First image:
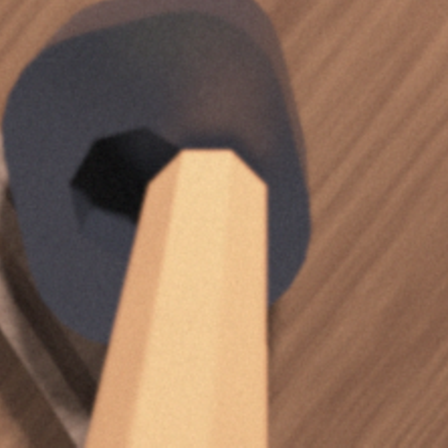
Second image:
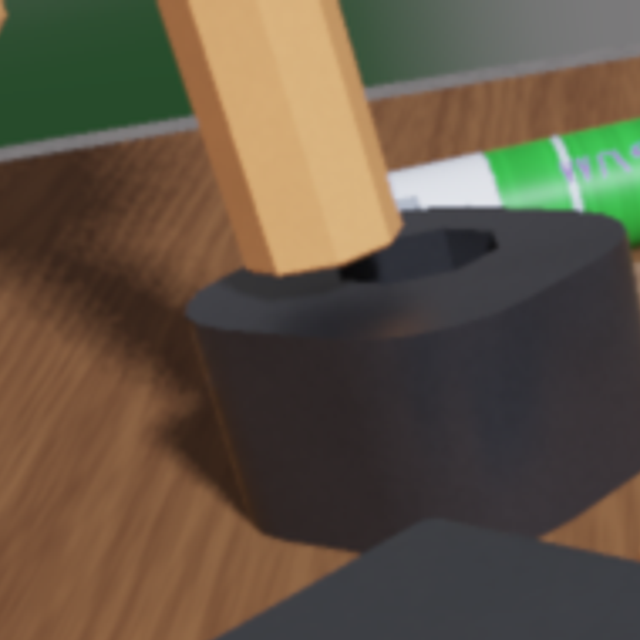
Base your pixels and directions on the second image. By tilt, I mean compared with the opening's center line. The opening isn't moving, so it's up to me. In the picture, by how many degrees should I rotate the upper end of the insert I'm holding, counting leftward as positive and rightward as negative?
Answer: -2°

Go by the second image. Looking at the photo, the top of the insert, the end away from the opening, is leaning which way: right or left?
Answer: left

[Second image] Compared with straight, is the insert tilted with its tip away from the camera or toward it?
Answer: It's tilted with its tip toward the camera.

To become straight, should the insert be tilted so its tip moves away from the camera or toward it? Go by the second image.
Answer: It should be tilted so its tip moves away from the camera.

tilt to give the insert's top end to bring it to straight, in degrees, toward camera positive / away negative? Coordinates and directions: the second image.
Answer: +2°

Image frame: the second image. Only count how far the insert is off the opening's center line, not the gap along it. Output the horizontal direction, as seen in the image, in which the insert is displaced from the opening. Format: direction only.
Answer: left

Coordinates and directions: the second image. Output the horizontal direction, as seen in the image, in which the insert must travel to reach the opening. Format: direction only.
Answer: right

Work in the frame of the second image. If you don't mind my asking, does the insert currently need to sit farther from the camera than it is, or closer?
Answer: farther
